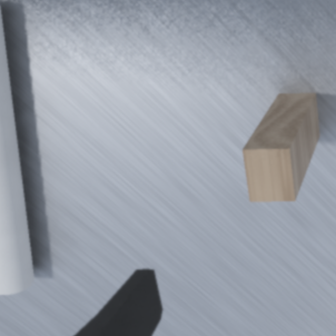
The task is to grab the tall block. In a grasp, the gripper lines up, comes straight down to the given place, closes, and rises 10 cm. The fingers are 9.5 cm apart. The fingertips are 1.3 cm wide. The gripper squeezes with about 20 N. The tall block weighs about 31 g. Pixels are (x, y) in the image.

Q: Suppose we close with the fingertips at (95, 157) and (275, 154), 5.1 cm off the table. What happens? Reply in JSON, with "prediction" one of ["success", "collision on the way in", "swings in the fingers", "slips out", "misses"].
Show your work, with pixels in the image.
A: Way in: a finger hits the tall block at (263, 190).
Answer: {"prediction": "collision on the way in"}
